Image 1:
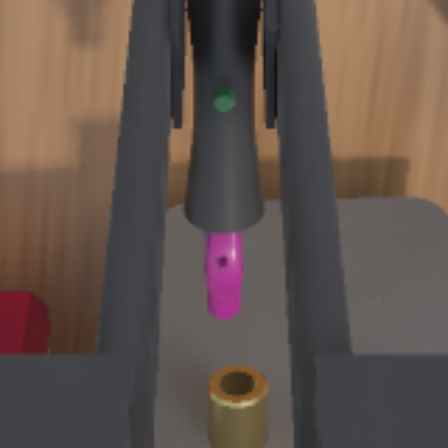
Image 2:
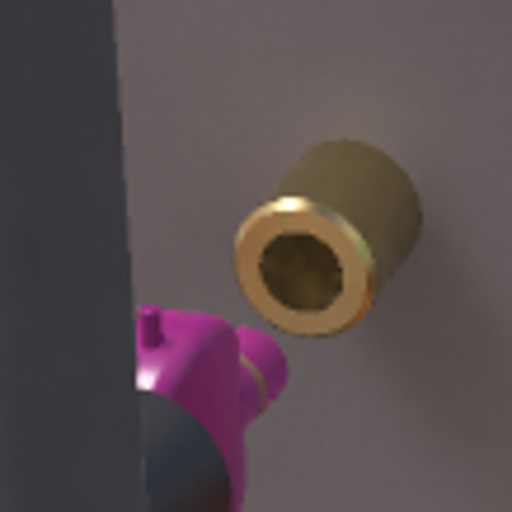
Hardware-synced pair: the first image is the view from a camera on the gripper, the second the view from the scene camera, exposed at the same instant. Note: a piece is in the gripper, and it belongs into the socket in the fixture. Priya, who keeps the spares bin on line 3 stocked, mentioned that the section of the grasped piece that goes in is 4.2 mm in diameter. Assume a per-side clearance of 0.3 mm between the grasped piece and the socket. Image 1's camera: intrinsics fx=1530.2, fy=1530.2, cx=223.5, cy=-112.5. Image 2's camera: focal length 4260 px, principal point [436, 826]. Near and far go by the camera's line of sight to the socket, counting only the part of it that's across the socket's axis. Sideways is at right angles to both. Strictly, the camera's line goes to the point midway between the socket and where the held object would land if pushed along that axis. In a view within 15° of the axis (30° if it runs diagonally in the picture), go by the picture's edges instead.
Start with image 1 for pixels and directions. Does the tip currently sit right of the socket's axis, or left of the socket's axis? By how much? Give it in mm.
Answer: 1.6 mm left

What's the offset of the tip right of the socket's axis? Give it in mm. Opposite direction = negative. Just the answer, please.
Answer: -1.6

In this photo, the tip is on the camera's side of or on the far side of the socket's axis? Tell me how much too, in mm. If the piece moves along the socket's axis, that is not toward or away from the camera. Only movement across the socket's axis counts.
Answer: 0.5 mm to the camera's side

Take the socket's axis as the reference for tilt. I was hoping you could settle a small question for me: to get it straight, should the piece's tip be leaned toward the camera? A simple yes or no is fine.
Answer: Yes

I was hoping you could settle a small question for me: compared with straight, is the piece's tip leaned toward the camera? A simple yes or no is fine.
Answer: No
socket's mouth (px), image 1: [237, 383]
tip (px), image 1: [224, 308]
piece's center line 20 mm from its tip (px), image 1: [224, 181]
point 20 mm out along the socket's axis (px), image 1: [235, 256]
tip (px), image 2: [251, 364]
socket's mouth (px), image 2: [301, 272]
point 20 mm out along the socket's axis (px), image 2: [172, 436]
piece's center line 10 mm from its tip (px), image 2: [180, 436]
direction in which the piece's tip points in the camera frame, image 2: [0.32, -0.45, 0.84]
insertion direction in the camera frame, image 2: [0.30, -0.52, 0.80]
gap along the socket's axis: 12.4 mm
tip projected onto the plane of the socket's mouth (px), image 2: [328, 265]
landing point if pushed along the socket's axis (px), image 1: [225, 386]

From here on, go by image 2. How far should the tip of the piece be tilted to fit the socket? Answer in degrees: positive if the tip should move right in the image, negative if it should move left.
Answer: -3°

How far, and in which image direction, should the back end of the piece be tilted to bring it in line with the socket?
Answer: 3° to the right
